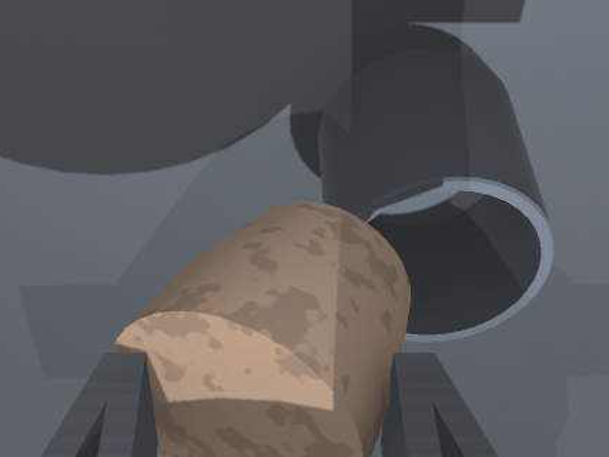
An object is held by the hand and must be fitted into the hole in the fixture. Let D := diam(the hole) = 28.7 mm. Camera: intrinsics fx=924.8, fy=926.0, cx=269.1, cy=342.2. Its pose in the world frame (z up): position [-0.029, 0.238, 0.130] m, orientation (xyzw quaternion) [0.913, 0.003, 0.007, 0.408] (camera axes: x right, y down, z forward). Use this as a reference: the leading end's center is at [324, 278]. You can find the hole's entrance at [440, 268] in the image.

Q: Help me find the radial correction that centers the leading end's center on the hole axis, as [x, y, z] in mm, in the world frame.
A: [18.3, -12.0, 0.0]
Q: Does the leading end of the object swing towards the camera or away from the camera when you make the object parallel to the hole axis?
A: Towards
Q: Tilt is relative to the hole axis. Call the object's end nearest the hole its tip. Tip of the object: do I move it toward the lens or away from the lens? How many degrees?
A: Toward the lens, 9°
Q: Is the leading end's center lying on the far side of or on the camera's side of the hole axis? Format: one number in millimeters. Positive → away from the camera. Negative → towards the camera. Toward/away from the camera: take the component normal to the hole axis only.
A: -15
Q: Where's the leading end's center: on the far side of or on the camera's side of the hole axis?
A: Camera's side
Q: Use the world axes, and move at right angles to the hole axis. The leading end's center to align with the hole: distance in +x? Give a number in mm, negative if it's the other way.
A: 18
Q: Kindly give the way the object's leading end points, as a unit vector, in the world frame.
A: [0.43, -0.06, -0.90]
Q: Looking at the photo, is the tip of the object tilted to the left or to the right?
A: To the right.
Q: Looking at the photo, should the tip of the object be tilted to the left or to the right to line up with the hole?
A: To the left.
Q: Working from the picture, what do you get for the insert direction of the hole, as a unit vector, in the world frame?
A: [0.00, 0.00, -1.00]
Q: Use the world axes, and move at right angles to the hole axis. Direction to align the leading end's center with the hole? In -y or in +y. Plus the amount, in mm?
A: -y, 12 mm
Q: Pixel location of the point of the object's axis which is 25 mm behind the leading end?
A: [236, 415]
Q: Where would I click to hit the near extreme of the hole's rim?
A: [434, 192]
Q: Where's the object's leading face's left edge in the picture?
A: [245, 269]
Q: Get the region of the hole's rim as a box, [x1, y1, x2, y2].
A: [342, 190, 541, 334]
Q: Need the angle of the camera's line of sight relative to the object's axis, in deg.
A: 44 degrees
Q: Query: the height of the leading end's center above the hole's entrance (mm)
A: 15 mm
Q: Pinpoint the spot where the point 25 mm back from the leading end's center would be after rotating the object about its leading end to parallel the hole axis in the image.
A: [335, 442]
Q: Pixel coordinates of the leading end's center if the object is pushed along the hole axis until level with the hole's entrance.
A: [319, 203]
